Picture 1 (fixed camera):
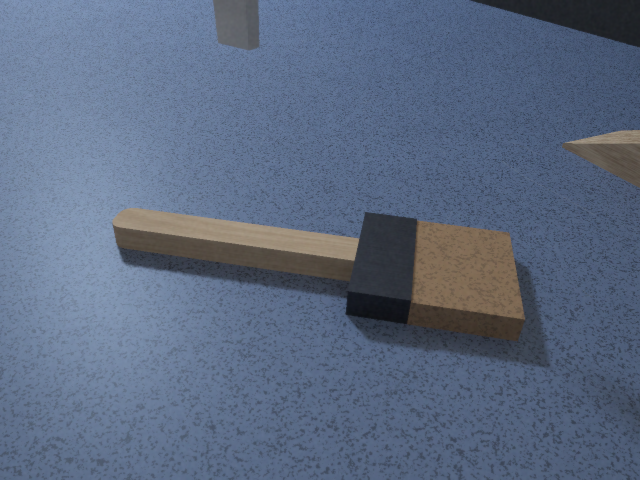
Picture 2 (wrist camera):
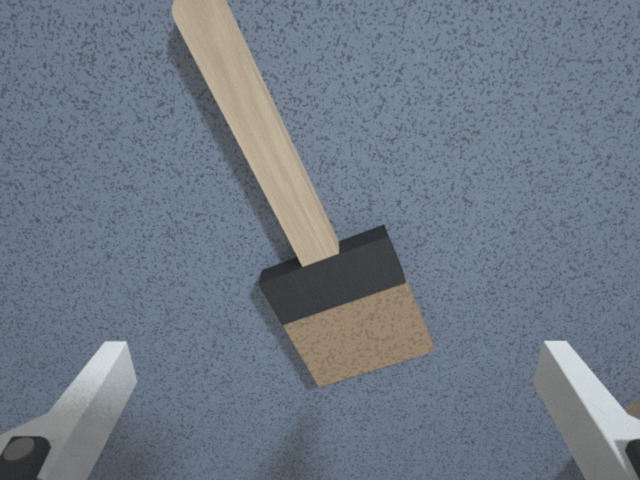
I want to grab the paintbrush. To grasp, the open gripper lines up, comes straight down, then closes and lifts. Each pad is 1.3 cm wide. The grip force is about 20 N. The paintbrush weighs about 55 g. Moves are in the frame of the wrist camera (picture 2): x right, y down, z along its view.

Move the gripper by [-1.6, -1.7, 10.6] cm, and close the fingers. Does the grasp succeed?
No.

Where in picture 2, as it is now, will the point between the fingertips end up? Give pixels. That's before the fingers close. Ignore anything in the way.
[292, 267]

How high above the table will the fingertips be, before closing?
0.7 cm
